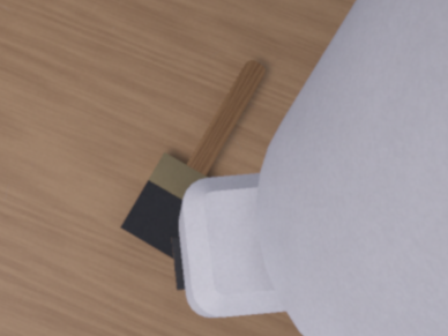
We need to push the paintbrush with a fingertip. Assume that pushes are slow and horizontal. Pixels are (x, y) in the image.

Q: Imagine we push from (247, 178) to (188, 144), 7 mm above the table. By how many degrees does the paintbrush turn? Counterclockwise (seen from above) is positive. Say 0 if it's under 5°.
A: 25
